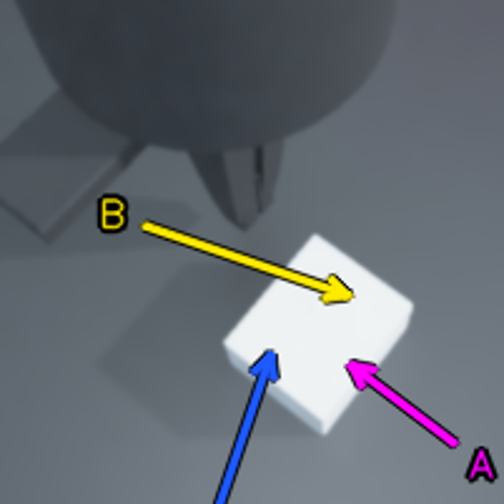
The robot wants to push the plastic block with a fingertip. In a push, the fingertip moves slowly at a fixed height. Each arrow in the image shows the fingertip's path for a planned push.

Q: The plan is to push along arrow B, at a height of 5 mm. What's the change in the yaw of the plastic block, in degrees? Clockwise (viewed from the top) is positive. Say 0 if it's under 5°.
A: 27
